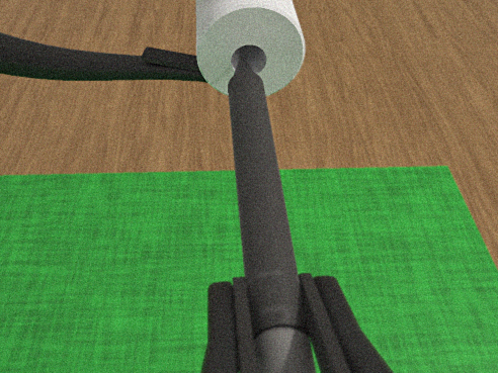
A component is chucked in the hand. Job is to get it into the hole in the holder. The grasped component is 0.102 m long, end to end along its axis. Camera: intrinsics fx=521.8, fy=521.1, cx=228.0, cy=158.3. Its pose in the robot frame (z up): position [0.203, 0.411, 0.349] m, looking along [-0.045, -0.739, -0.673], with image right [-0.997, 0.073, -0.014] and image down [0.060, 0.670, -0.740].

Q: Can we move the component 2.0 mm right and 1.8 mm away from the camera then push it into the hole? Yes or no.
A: Yes. It's already straight, so go ahead.
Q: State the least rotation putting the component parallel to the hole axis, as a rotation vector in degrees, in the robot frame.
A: [0, 0, 0]
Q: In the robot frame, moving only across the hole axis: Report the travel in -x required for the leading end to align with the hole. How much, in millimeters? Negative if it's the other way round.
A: 2.2
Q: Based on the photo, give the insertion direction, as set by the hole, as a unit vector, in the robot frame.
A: [-0.02, -1.00, -0.01]
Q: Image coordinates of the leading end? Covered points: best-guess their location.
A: [241, 57]
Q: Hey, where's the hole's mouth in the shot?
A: [248, 60]
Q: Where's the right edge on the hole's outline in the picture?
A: [266, 58]
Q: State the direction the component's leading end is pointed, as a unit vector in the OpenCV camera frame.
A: [-0.05, -0.67, 0.74]
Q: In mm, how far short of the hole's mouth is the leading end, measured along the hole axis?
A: 0.2 mm
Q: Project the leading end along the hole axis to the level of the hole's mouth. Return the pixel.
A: [241, 56]
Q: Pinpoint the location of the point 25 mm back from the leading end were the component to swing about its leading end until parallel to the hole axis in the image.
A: [248, 106]
